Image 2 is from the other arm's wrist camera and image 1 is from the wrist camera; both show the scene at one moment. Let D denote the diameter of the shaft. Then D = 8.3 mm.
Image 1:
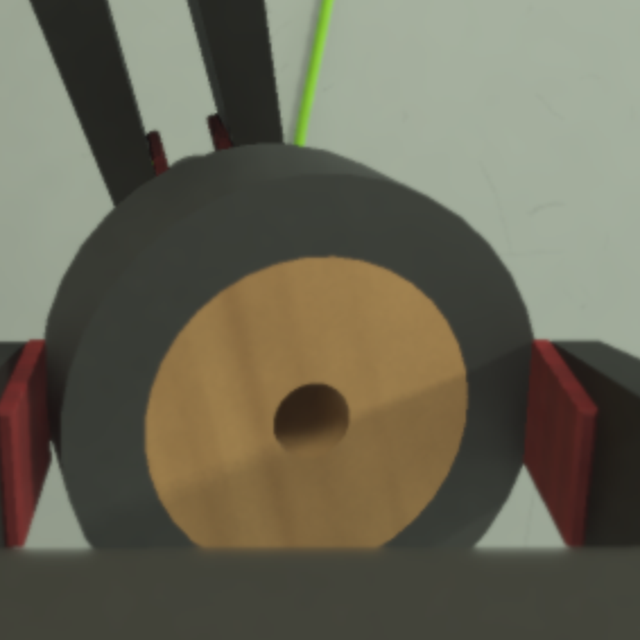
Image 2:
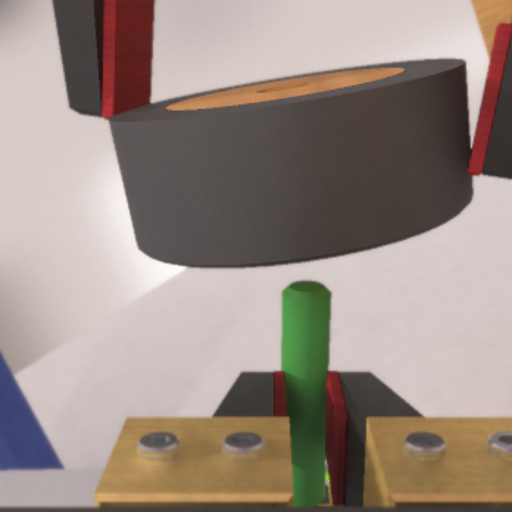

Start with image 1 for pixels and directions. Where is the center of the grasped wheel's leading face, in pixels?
[260, 360]
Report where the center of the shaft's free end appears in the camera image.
[241, 325]
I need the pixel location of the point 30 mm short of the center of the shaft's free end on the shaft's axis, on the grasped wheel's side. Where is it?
[271, 415]
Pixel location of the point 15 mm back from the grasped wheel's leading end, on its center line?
[297, 404]
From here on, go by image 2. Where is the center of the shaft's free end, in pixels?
[306, 286]
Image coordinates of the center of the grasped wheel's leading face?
[302, 217]
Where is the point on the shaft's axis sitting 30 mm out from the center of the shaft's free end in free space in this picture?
[310, 97]
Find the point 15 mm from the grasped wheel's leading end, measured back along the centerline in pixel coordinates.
[288, 122]
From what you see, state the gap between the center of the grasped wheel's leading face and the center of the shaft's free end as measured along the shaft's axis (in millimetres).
11.5
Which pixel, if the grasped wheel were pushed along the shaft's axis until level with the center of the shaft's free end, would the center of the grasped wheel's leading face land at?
[301, 284]
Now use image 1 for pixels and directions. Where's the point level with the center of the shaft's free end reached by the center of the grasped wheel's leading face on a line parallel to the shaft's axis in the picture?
[249, 329]
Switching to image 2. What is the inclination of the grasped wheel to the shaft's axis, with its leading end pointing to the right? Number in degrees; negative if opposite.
9
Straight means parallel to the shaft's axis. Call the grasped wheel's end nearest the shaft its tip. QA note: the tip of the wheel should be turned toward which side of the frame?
Left
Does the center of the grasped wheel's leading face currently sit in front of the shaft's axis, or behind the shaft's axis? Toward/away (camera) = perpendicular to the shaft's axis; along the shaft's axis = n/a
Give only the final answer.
Behind
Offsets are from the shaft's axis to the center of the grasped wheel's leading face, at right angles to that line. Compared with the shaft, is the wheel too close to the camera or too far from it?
Too far
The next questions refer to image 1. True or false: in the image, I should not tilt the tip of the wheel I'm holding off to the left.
True
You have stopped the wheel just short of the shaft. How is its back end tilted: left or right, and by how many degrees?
Right, 9°
